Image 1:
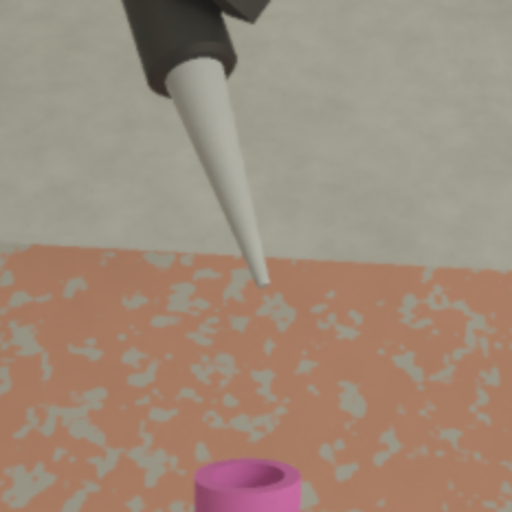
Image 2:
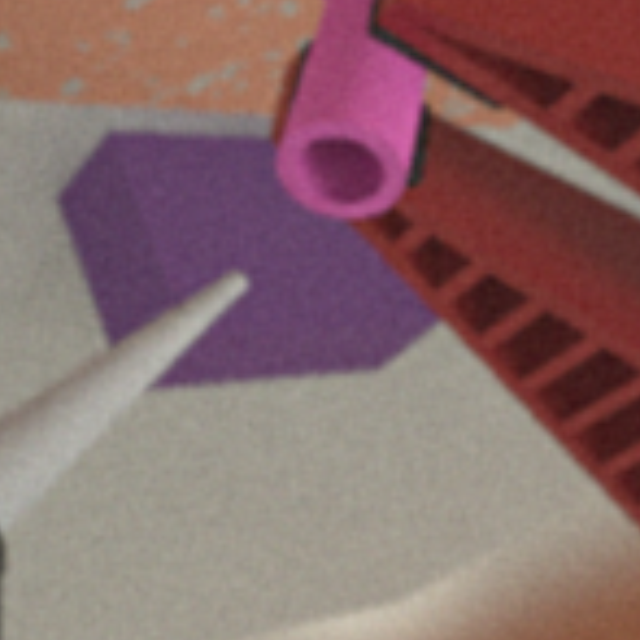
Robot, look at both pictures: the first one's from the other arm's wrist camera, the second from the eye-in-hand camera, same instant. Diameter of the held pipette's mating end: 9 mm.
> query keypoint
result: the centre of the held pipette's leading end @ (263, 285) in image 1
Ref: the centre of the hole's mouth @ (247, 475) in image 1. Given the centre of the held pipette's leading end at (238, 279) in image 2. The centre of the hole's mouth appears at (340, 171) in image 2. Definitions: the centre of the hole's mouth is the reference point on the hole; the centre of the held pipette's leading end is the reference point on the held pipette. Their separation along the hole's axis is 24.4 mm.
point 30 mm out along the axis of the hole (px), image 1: (246, 250)
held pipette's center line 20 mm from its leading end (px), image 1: (222, 161)
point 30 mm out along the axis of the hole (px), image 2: (286, 375)
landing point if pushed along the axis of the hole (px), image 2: (288, 121)
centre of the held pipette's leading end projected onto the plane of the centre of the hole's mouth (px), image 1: (263, 455)
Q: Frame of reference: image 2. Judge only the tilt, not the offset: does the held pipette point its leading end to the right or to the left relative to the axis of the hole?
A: right
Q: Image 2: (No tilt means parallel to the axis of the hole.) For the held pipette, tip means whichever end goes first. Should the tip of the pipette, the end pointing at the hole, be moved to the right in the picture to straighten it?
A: No
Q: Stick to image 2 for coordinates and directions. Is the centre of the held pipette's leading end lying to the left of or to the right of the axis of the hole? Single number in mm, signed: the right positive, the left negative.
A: -7
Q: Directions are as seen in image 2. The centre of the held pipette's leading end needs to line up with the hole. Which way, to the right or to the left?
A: right
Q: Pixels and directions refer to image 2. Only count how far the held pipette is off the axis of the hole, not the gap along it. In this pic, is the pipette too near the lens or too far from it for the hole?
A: Too near
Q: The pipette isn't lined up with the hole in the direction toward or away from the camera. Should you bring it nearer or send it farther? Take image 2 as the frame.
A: Farther
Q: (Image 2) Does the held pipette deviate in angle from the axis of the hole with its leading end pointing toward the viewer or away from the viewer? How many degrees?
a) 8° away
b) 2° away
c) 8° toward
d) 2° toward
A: c
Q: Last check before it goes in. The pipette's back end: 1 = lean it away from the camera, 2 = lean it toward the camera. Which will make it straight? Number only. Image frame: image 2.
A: 2
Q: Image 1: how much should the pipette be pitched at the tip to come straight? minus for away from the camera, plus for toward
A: -26°
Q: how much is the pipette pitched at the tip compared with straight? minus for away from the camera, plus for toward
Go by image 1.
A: +26°
